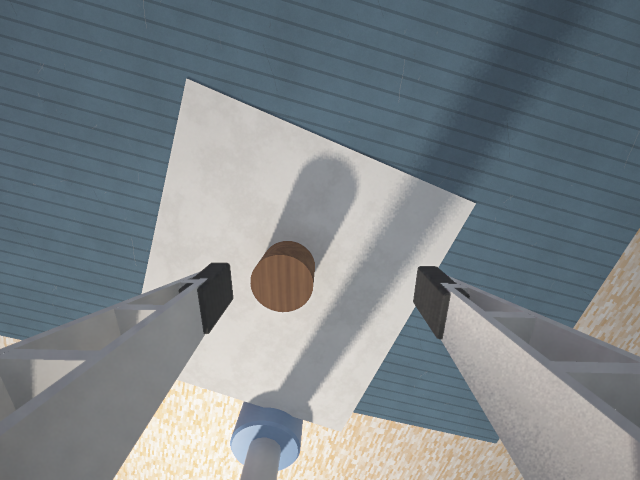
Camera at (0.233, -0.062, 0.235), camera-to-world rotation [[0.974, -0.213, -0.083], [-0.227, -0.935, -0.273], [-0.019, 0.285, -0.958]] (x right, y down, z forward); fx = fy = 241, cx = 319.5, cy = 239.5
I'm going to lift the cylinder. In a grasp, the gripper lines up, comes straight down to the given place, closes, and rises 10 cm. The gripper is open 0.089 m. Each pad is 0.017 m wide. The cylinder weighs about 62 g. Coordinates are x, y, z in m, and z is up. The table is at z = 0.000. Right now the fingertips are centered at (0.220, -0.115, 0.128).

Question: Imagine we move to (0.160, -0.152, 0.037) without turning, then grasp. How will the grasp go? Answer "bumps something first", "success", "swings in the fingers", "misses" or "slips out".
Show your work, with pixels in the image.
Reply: Open fingertips: (220, 286) and (317, 287)
Their height above the table: 0.037 m
Way in: clear.
The fingers overlap it by 0.005 m from their tips.
Width at the pads: 0.055 m
Once gripped, the pads press on it head-on.
Weight: about 62 g
Center of mass: (285, 274), 0.005 m horizontally from the middle of where it's gripped
The pads can hold that.
Answer: success
